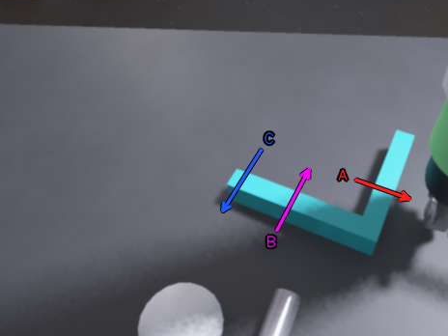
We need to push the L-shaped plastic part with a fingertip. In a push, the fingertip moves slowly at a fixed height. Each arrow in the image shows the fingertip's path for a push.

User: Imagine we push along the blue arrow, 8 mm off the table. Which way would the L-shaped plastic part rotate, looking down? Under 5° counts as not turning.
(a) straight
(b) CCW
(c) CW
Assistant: b
